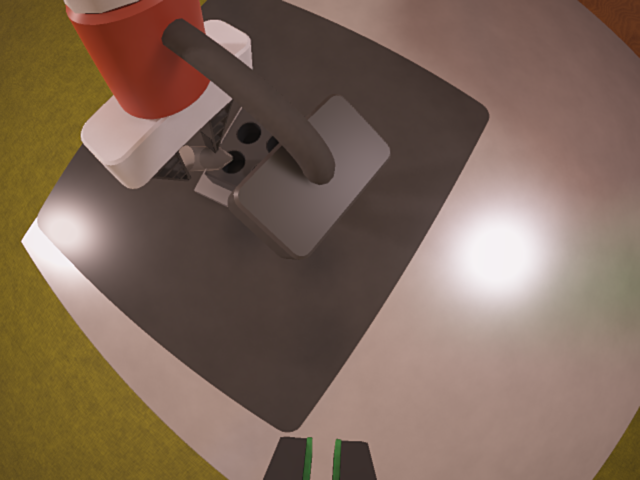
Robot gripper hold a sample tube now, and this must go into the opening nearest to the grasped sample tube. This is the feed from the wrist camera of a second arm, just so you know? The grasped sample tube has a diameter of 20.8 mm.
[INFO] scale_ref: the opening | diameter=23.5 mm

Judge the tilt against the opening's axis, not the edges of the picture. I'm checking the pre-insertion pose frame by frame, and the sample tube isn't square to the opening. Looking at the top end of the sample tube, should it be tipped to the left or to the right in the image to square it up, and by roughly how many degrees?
To the right, about 26°
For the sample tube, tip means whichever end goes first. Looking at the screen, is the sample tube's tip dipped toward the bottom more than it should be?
No
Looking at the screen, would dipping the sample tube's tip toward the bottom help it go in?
Yes
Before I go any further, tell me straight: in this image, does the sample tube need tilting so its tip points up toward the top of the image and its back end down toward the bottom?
No
